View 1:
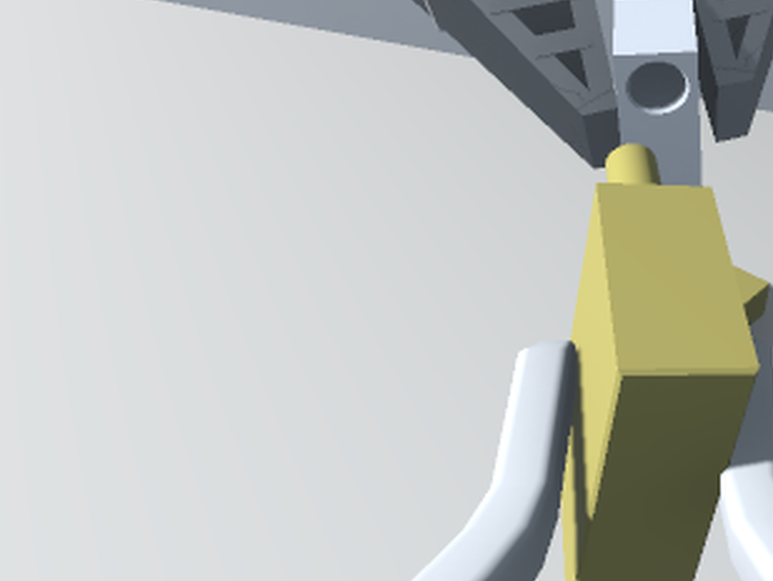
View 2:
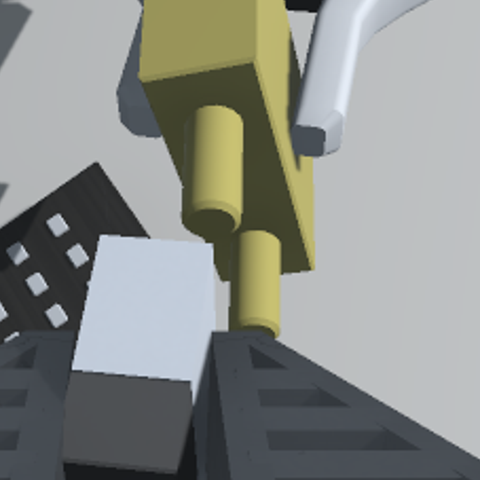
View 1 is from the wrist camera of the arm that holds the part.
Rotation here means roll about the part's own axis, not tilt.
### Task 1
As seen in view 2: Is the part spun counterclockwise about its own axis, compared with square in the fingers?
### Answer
yes

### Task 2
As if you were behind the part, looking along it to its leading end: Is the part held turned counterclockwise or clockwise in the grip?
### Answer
clockwise

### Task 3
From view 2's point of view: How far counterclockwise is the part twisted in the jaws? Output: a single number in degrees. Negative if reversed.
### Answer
+12

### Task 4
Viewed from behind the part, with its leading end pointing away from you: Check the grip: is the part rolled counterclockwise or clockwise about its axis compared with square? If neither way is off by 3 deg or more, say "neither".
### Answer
clockwise
